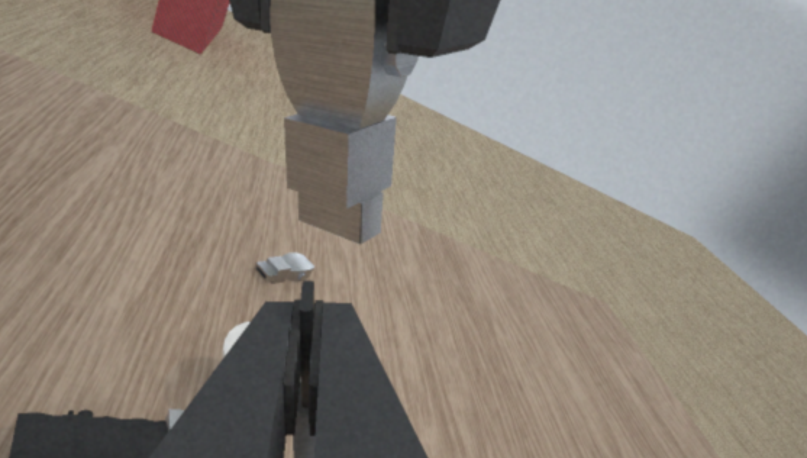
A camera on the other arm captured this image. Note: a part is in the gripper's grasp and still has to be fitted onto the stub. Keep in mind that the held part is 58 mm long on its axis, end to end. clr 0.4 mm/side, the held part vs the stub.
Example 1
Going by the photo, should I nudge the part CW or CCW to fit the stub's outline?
Nudge it 51.1° CW.
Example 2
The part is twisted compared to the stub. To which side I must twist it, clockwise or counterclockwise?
Clockwise
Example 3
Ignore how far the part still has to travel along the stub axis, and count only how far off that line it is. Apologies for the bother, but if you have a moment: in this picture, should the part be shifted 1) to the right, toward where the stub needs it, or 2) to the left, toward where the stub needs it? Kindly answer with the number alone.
2
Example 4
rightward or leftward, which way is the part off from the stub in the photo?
rightward
